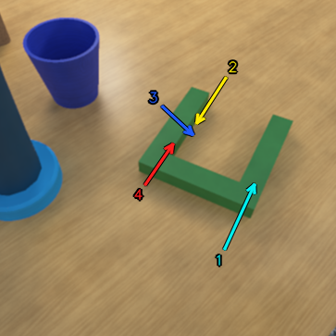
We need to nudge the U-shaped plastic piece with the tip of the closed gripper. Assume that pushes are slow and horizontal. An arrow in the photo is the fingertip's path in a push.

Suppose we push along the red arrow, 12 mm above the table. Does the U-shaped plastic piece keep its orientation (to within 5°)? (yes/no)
no
